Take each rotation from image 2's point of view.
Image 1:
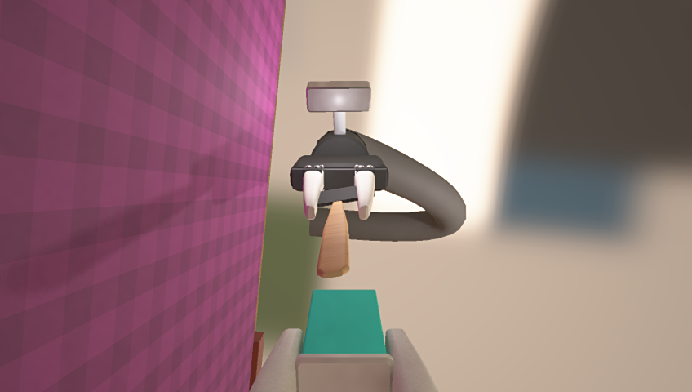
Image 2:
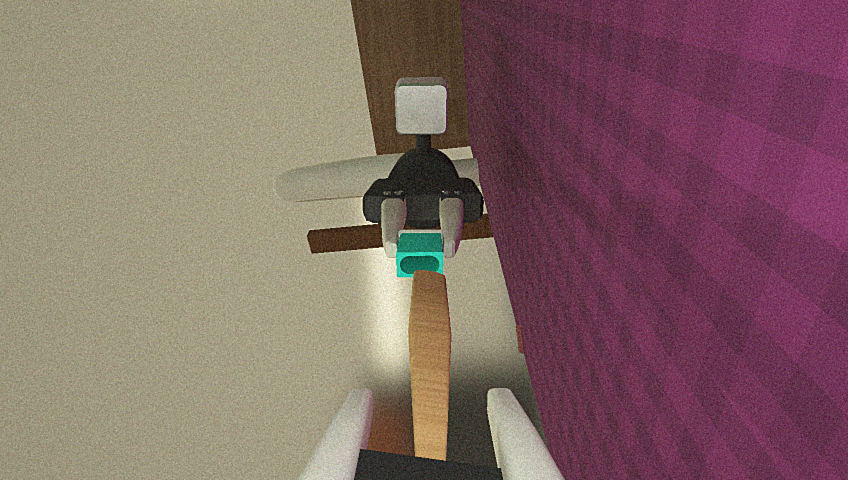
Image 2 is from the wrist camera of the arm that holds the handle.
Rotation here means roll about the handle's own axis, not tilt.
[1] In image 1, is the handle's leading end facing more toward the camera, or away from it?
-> Toward

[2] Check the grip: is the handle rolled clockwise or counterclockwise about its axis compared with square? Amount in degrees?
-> Clockwise, 9°

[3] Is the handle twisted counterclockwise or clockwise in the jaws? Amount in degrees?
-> Clockwise, 9°
